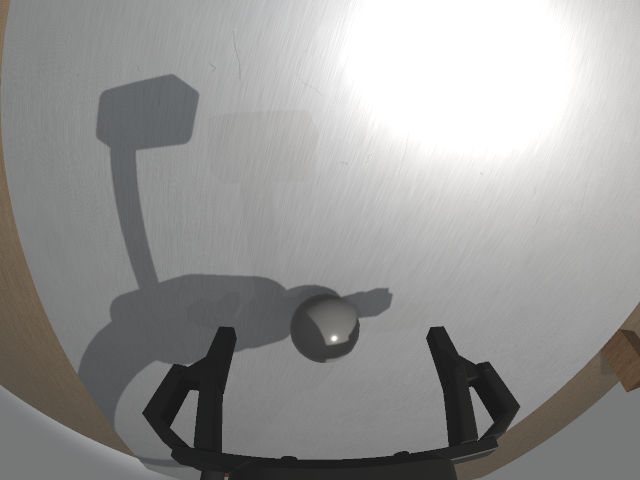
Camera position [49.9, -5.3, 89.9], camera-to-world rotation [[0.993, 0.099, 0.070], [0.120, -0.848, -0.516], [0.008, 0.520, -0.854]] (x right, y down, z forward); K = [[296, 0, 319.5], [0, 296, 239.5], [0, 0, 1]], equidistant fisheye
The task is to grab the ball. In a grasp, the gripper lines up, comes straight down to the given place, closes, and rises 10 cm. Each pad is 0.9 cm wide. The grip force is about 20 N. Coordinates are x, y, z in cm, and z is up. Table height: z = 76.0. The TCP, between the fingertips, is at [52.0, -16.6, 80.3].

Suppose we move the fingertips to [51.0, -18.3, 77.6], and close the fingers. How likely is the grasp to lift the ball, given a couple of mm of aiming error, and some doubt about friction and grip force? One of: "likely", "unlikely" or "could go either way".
likely
